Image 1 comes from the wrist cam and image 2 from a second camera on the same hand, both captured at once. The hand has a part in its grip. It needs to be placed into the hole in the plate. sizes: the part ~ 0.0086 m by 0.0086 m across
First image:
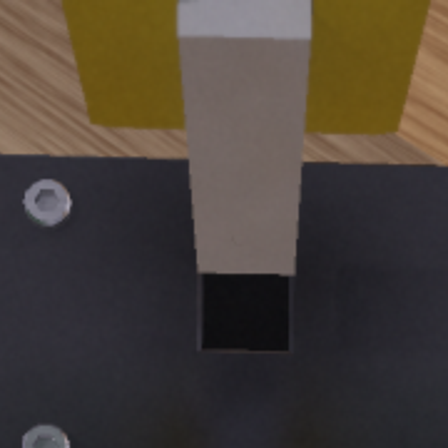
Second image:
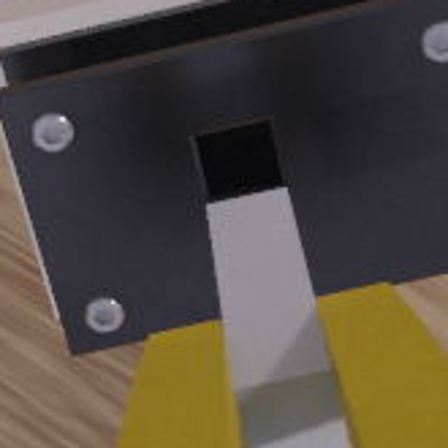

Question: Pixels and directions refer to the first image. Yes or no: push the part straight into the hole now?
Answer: Yes. It's lined up and straight, so push it straight in.
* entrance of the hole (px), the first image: x=245, y=304
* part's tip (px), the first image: x=246, y=225
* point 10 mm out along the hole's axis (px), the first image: x=246, y=261
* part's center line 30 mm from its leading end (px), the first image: x=245, y=27
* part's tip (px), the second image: x=254, y=231
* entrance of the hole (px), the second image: x=239, y=163
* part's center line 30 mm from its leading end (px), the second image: x=284, y=382
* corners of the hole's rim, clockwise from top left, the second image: x=194, y=138, x=269, y=120, x=284, y=188, x=210, y=205
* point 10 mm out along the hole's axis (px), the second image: x=247, y=201
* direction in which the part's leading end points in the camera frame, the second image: [-0.03, -0.45, 0.90]
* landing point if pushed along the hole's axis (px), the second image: x=239, y=163
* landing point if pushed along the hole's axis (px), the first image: x=245, y=304
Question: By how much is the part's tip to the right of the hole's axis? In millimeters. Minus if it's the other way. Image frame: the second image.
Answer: 0.0
